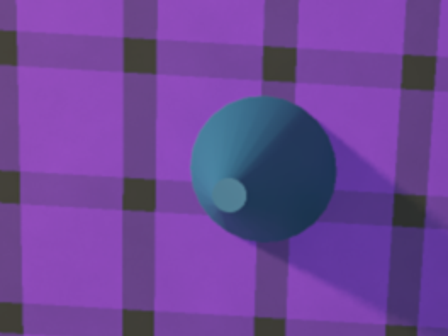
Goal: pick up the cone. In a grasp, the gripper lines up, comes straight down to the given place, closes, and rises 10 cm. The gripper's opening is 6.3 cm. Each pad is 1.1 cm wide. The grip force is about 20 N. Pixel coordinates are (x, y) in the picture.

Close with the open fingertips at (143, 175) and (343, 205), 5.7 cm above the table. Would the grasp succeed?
Yes
